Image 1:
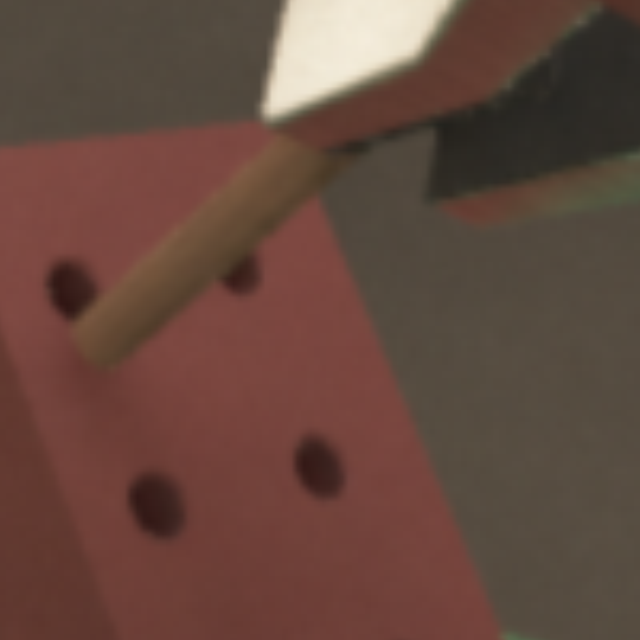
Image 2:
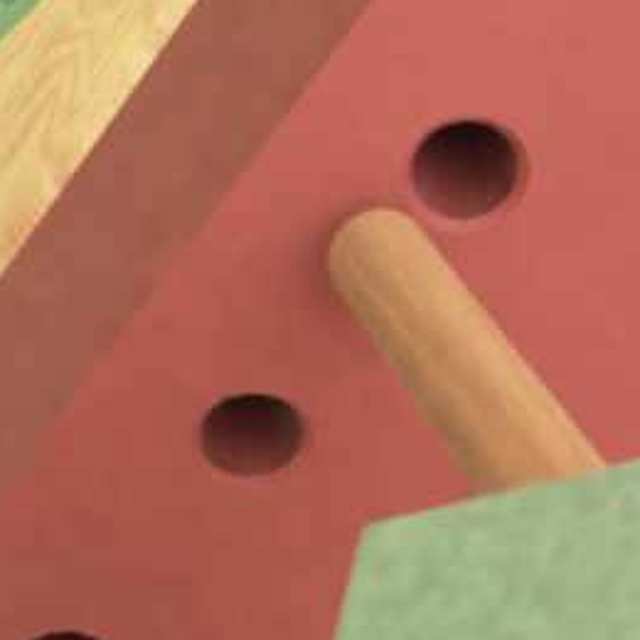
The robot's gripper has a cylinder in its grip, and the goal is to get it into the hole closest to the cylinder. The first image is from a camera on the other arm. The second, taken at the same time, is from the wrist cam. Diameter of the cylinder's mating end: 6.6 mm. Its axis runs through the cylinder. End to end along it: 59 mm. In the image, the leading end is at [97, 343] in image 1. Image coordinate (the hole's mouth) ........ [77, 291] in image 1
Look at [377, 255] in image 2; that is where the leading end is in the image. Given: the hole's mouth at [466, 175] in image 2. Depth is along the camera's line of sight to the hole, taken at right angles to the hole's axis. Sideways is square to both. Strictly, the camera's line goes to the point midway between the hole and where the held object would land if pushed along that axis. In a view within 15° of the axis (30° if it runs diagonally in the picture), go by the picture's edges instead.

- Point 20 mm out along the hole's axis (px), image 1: [193, 209]
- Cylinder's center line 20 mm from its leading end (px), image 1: [219, 235]
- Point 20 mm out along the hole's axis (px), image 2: [528, 335]
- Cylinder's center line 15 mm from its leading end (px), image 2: [455, 363]
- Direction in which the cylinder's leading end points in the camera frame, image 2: [-0.44, -0.52, 0.73]
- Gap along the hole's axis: 0.29 cm
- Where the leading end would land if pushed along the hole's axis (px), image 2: [371, 234]
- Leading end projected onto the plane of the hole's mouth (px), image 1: [81, 353]

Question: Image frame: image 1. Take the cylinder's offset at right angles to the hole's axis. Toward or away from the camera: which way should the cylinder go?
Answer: Away from the camera

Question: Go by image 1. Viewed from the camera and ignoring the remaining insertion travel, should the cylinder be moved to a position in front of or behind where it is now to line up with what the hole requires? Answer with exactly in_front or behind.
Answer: behind

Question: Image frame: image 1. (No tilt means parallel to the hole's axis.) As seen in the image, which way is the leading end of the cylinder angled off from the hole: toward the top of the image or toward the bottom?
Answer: bottom

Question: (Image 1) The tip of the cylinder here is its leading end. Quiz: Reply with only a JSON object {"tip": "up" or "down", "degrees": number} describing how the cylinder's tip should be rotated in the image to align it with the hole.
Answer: {"tip": "up", "degrees": 6}

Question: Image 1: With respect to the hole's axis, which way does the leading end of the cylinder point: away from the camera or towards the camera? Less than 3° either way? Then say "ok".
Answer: Towards

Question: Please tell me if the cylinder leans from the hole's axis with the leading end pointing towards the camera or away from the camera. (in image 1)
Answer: Towards
